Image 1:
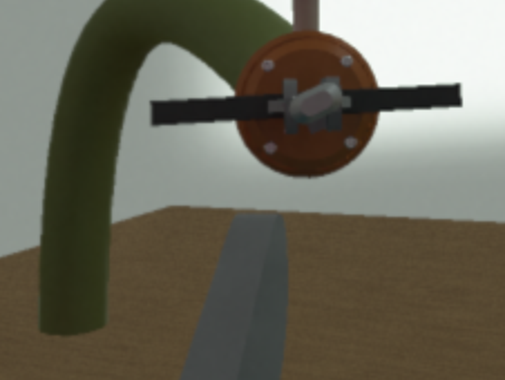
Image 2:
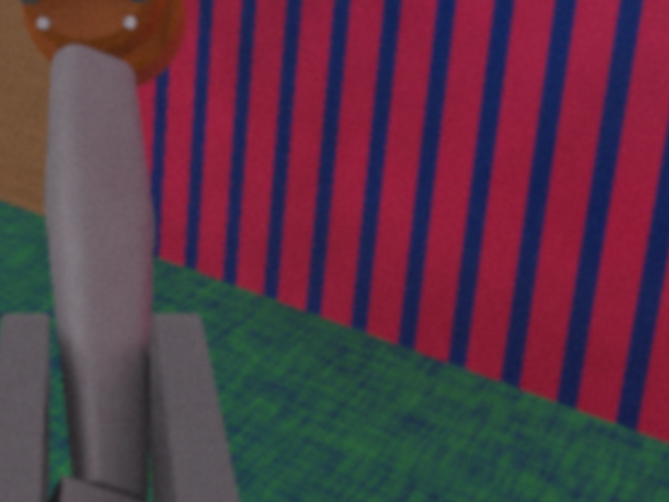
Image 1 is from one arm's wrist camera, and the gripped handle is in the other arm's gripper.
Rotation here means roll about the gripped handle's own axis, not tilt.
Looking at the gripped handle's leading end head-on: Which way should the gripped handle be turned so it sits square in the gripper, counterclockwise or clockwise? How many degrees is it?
clockwise, 22.6°
